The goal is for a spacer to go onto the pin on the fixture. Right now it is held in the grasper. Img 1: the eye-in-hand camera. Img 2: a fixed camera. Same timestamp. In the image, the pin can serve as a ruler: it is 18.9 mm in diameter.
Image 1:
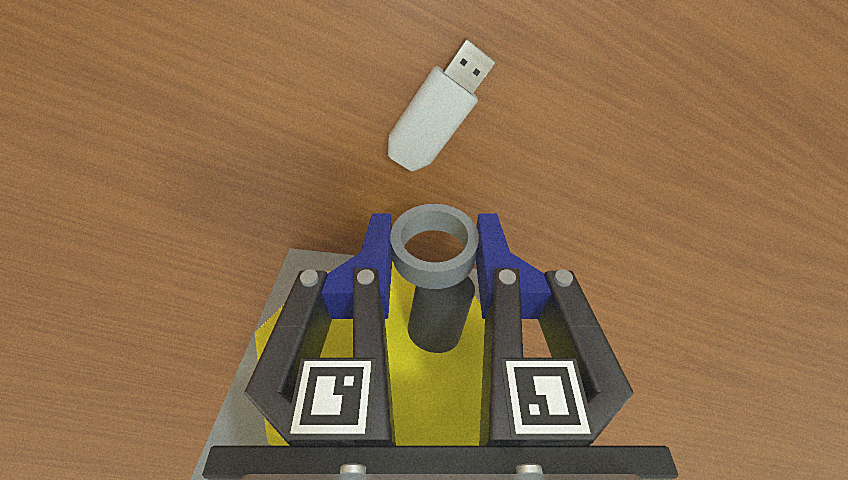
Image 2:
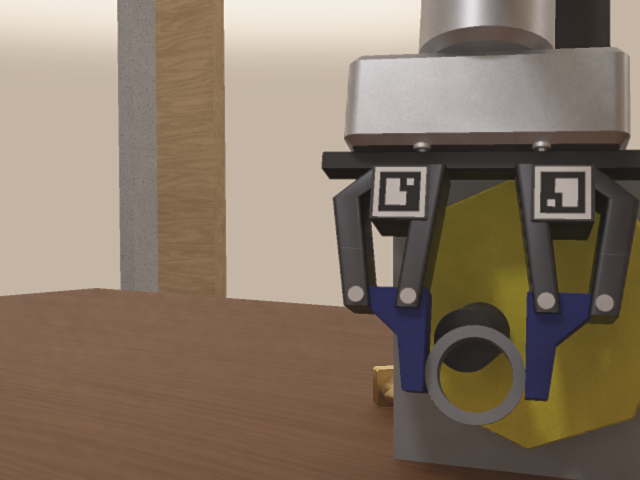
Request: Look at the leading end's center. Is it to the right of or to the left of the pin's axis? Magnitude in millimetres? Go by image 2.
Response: 4.3 mm right
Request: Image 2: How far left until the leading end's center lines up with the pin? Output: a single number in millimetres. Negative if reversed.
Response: +4.3
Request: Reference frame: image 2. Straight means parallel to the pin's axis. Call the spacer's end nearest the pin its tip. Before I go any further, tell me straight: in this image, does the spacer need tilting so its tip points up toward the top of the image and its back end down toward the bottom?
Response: Yes
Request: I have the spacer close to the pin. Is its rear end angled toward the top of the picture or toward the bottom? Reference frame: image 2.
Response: Top
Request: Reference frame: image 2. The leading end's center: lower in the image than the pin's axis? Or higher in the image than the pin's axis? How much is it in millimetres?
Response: 9.6 mm lower
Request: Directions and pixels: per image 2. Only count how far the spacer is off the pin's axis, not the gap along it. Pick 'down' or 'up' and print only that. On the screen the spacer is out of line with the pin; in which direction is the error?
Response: down
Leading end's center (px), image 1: (433, 254)
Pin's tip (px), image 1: (446, 284)
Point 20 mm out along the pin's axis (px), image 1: (459, 233)
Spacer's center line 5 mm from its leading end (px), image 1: (434, 244)
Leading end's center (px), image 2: (476, 376)
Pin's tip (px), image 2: (464, 340)
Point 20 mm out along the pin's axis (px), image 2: (448, 351)
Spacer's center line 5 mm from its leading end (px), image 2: (475, 375)
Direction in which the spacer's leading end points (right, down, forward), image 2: [0.23, 0.23, 0.95]
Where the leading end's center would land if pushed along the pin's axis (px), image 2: (479, 374)
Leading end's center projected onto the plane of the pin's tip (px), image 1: (431, 263)
